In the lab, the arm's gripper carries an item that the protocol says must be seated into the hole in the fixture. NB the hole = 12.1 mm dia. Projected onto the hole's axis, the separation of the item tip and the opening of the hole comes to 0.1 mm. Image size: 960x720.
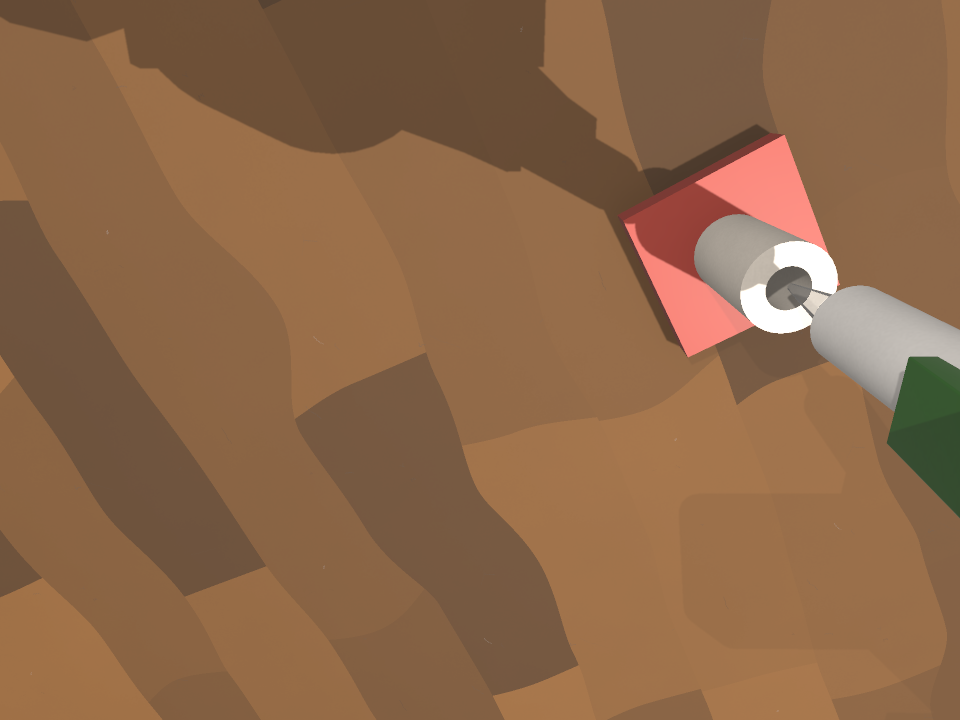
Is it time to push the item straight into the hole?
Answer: Yes. It's lined up and straight, so slide it straight in.
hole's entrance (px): [788, 288]
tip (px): [791, 287]
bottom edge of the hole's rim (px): [784, 310]
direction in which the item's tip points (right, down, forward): [0.02, -0.37, 0.93]
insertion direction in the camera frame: [0.02, -0.37, 0.93]
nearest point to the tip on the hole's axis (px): [788, 288]
